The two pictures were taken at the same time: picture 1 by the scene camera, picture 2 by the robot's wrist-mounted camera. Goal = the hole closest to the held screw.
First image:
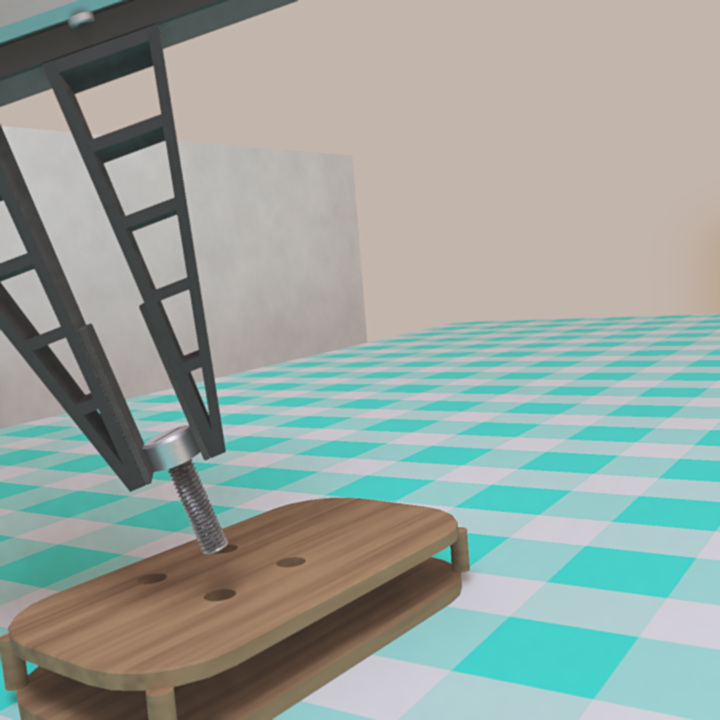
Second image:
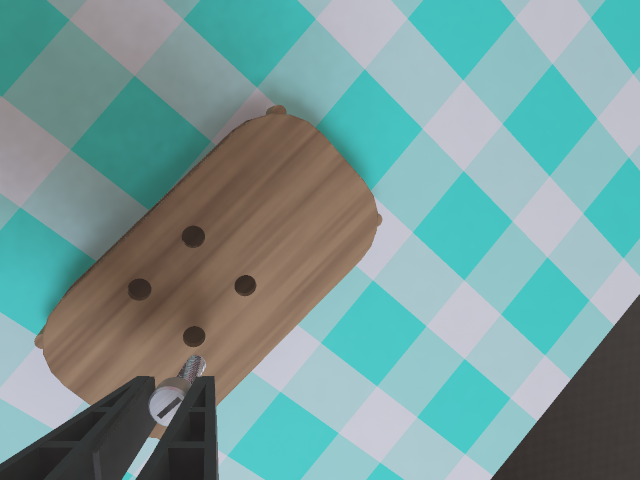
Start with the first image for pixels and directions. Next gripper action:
Tilt the held screw's rear end 17 deg right, pivoting on its tip. Shift the held screw 4.1 mm to the far side. Then slide it straight in.
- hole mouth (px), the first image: x=220, y=595
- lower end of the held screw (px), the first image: x=215, y=548
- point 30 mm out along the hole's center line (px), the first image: x=206, y=463
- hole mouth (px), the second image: x=194, y=336
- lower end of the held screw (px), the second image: x=196, y=363
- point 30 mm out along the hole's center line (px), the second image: x=197, y=375
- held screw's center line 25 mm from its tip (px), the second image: x=171, y=403
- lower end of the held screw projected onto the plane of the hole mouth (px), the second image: x=195, y=348
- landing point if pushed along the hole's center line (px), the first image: x=221, y=601
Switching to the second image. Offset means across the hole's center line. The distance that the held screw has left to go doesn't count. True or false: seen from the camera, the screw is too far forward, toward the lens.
False
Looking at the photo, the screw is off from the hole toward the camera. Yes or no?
No
